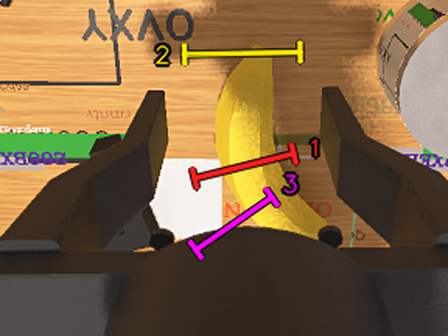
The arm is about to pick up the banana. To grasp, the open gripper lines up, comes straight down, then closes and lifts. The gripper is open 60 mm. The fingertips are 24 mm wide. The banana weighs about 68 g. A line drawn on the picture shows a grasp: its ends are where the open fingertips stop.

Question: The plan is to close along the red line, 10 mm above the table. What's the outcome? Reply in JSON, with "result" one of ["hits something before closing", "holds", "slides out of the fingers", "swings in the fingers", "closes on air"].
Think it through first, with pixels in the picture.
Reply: Open fingertips: (194, 178) and (293, 153)
Way in: clear.
The fingers overlap it by 18 mm from their tips.
Width at the pads: 33 mm
Once gripped, the pads press on it head-on.
Weight: about 68 g
Center of mass: (261, 165), 6 mm horizontally from the middle of where it's gripped
The pads can hold that.
Answer: {"result": "holds"}
